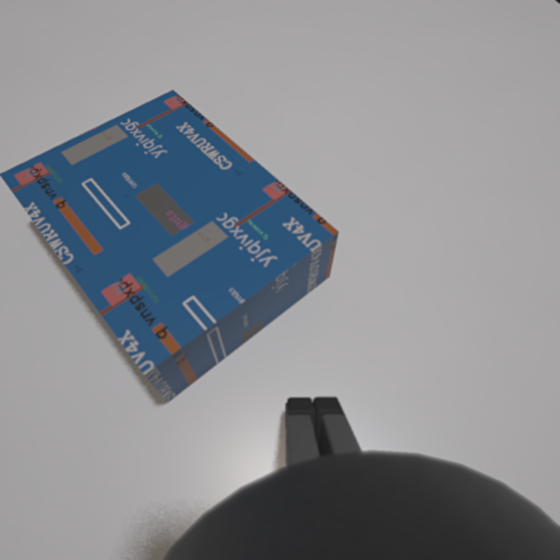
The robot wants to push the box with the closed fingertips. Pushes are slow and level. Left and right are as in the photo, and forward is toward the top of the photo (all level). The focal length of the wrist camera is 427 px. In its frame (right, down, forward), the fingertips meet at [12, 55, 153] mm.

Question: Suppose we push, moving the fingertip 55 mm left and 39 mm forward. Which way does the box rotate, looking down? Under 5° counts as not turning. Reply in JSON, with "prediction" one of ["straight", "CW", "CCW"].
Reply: {"prediction": "CW"}

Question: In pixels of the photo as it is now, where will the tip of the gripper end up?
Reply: [172, 332]

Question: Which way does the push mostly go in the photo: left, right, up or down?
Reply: left
